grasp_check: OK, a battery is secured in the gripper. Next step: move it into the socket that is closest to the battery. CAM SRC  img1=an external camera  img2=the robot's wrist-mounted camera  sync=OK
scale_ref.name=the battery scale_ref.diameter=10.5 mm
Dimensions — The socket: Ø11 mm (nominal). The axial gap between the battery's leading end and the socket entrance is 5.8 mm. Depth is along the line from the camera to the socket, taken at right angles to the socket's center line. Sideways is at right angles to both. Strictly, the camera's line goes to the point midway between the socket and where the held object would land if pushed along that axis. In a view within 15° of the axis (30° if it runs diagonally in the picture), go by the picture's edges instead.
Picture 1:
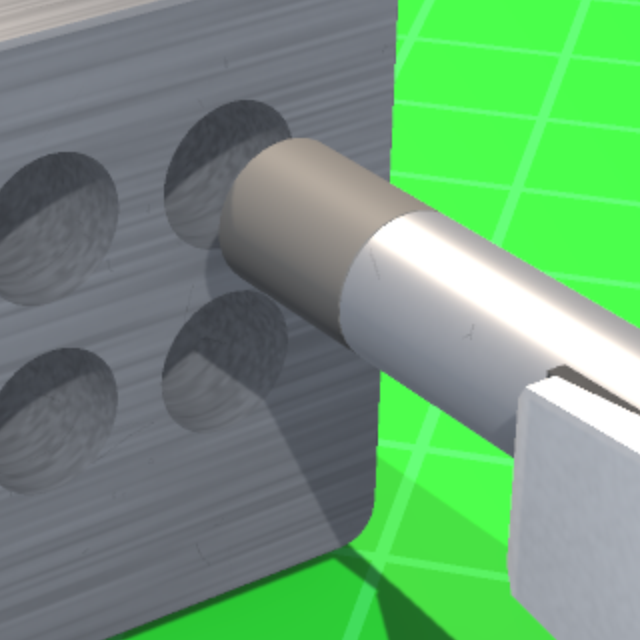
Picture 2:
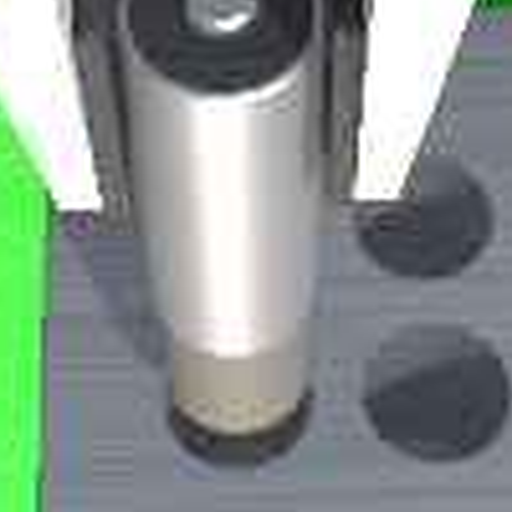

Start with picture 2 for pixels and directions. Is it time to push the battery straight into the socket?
Yes. It's lined up and straight, so guide it straight in.
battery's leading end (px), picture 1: [279, 208]
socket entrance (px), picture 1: [229, 175]
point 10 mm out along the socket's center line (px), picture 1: [319, 230]
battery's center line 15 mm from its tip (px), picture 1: [422, 298]
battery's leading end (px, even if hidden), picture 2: [237, 364]
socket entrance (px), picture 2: [237, 398]
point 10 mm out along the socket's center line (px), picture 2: [234, 341]
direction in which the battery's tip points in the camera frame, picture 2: [0.01, 0.50, 0.86]
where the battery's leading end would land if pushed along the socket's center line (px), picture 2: [239, 396]
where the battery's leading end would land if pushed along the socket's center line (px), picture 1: [228, 177]
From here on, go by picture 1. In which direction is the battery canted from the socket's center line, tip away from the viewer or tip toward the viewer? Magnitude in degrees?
away, 0.2 degrees
